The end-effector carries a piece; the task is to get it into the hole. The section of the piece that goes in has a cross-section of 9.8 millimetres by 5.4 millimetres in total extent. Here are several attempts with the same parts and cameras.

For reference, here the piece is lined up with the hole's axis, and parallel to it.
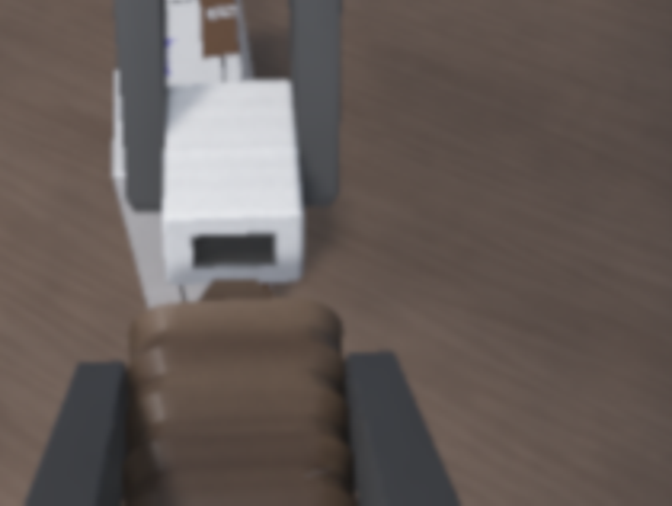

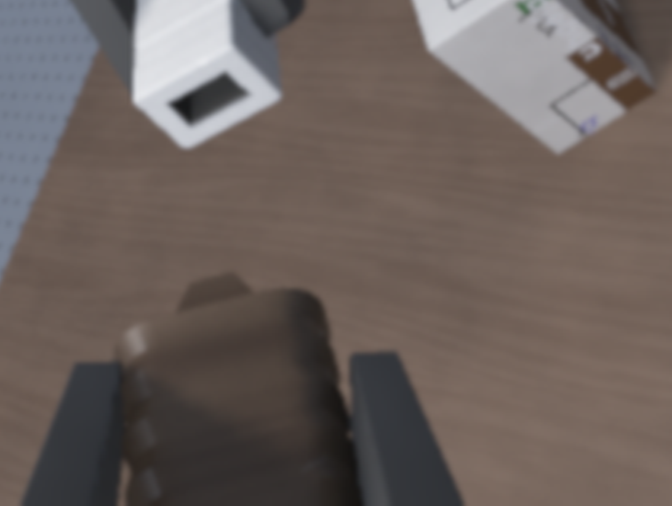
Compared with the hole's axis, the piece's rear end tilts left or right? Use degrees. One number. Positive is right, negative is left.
6

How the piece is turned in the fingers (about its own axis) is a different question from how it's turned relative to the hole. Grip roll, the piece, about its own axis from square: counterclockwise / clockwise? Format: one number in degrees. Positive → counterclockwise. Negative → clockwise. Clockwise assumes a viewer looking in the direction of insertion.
10

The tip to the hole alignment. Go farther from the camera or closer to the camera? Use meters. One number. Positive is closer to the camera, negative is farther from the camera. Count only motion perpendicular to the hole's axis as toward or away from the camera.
0.0000

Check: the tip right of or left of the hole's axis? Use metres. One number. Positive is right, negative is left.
0.0000

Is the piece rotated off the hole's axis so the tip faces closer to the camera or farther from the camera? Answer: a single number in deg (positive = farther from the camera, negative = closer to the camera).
-2

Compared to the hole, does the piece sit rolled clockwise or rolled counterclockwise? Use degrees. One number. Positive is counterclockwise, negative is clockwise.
-24
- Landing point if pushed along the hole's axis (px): (208, 99)

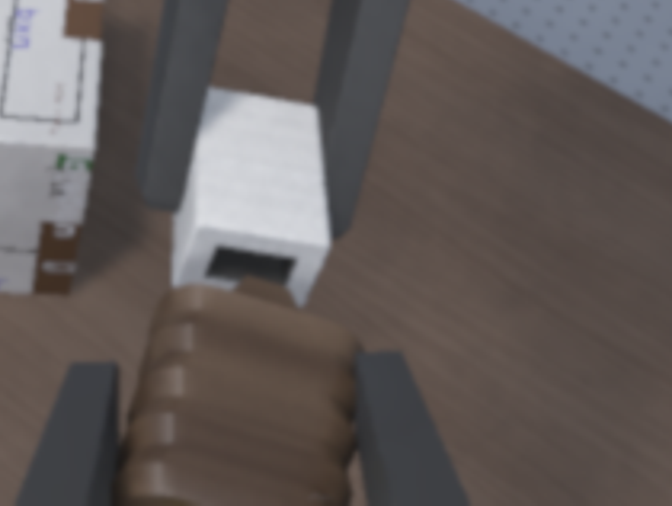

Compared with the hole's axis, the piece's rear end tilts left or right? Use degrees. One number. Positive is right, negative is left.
-10

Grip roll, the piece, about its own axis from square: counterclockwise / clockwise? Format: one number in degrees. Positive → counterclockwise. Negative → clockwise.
-15

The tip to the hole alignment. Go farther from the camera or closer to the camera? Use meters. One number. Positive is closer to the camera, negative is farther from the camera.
-0.0001

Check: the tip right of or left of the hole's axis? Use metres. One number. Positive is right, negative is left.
0.0017

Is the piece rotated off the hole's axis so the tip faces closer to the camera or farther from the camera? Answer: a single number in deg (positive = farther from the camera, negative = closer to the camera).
2

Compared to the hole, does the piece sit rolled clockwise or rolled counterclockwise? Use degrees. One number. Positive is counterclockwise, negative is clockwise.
2
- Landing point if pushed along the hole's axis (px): (264, 266)

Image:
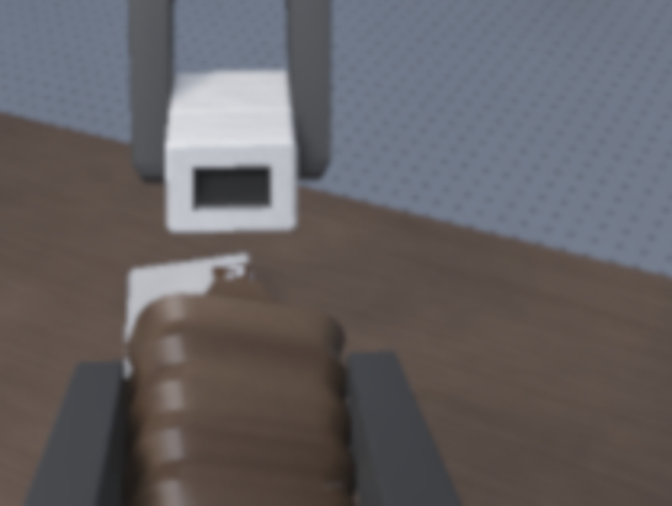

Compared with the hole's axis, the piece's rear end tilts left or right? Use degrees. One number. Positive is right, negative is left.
1

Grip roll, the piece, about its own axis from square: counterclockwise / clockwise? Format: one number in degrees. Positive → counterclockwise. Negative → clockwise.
-15

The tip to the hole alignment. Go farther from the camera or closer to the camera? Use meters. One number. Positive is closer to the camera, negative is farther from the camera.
0.0041

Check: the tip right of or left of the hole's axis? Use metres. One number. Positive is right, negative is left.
0.0003

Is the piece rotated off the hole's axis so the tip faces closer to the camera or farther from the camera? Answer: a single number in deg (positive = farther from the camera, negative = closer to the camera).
-20

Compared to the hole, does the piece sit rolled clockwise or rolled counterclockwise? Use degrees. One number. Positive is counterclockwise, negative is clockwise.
-15
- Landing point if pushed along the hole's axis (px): (234, 215)

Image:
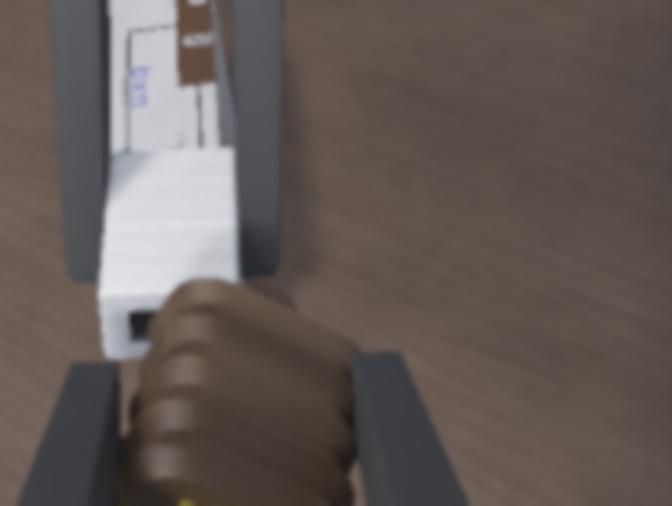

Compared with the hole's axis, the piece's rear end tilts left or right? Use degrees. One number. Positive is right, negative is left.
-10

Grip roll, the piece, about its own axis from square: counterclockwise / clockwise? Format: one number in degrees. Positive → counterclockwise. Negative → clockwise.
-27

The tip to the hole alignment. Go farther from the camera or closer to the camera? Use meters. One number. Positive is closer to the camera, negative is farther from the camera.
-0.0062

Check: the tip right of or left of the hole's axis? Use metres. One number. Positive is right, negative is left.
0.0119

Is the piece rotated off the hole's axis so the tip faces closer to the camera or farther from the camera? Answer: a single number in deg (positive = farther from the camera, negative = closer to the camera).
5

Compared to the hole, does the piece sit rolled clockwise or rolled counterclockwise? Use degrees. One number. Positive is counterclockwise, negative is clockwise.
-26
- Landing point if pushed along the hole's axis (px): (266, 289)

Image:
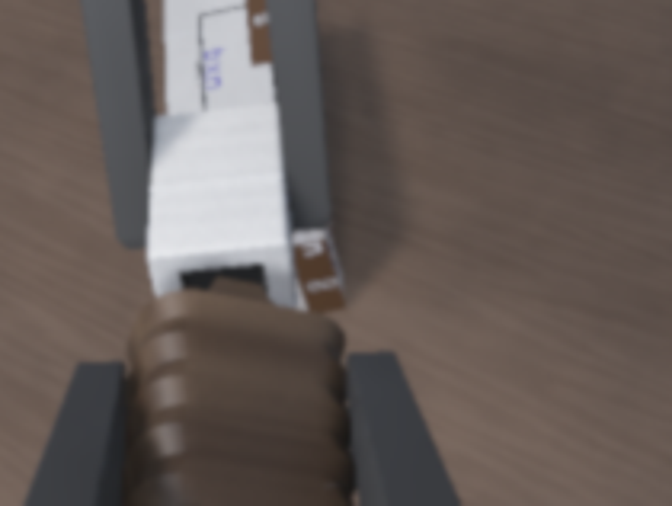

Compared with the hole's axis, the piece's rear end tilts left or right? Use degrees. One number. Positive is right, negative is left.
-1

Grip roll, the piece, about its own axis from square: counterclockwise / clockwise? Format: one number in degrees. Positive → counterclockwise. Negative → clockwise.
-17

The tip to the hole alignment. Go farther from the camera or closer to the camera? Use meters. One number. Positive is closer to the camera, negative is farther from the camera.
-0.0006

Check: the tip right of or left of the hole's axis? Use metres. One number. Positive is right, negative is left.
0.0014

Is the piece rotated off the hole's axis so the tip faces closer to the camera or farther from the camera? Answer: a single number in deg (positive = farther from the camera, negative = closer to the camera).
2

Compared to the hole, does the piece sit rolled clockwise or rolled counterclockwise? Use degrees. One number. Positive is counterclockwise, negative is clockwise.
-23
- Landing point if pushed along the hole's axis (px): (235, 279)

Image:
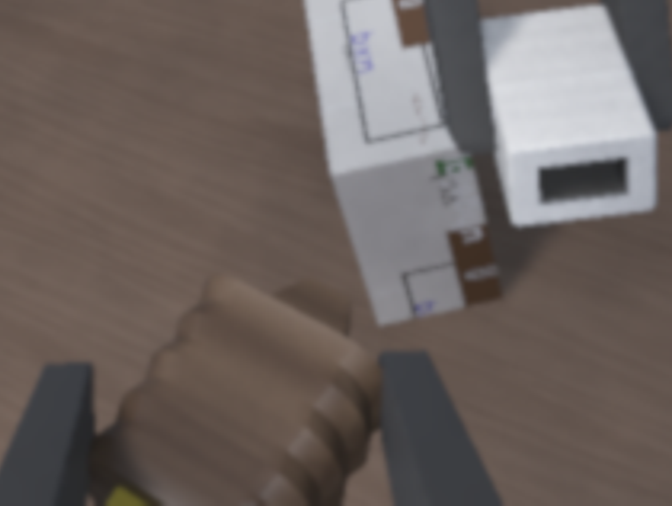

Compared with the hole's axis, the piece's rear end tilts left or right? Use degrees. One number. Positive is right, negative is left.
-35

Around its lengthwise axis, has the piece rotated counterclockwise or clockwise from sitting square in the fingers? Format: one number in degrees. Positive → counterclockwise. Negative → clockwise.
5

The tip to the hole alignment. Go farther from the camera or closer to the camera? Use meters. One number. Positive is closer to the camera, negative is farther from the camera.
0.0083

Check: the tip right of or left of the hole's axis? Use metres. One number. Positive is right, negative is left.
-0.0325

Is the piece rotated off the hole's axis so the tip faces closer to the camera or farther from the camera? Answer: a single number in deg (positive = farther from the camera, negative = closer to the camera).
0

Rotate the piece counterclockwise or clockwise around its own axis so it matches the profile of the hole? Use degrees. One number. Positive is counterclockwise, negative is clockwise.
5
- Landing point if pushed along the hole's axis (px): (328, 273)

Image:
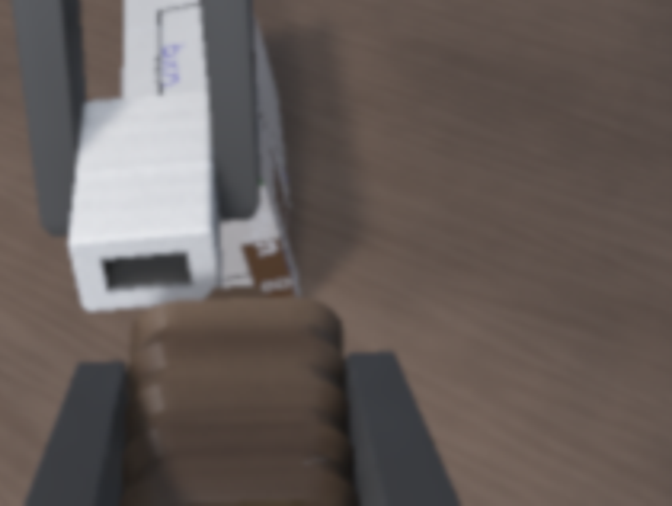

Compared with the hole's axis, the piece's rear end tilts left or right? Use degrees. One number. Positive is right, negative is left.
-1

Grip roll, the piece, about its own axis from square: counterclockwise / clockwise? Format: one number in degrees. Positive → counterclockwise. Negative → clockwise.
0

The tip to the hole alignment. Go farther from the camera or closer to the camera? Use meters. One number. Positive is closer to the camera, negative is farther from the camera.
0.0039

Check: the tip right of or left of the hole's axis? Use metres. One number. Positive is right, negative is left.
0.0110

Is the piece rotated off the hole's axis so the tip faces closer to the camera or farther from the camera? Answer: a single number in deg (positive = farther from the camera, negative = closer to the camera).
5

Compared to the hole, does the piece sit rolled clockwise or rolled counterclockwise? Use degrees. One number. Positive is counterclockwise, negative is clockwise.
-4
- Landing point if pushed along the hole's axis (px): (236, 292)
